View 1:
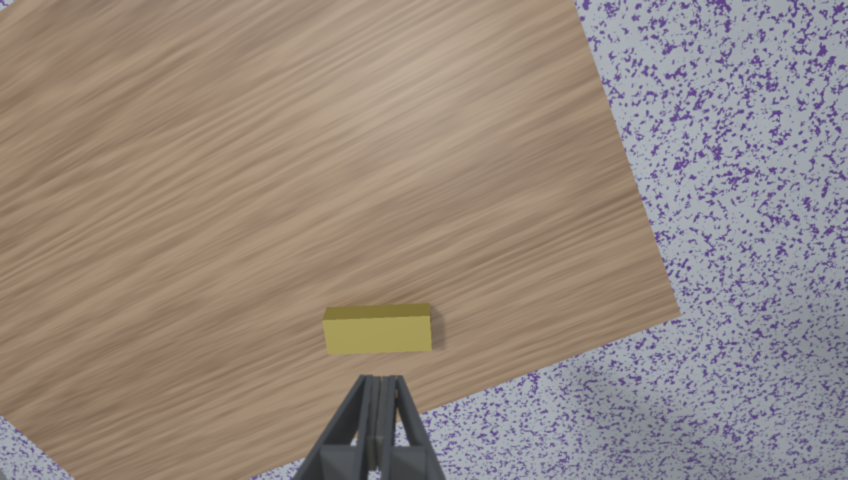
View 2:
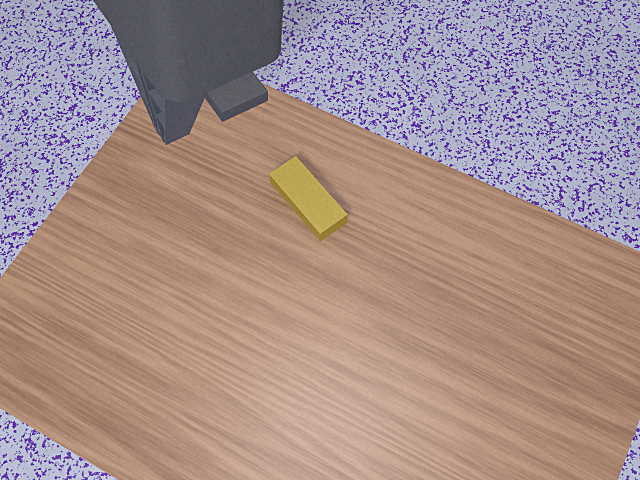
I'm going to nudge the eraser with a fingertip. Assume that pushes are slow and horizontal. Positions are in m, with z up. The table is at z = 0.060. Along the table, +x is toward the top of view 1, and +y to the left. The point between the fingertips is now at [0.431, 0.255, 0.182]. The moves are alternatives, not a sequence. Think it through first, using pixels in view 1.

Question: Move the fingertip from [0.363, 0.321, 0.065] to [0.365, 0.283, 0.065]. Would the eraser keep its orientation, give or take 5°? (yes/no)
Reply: Center of mass: [378, 328]
Path: [277, 332] to [351, 329]
The line of the push goes through the center of mass.
That leaves almost no lever to turn it.
Answer: yes

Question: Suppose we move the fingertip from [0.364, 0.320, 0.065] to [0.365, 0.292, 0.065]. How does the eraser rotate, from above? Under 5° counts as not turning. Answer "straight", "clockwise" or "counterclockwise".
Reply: Center of mass: [378, 328]
Path: [279, 332] to [333, 330]
The line of the push goes through the center of mass.
That leaves almost no lever to turn it.
Answer: straight
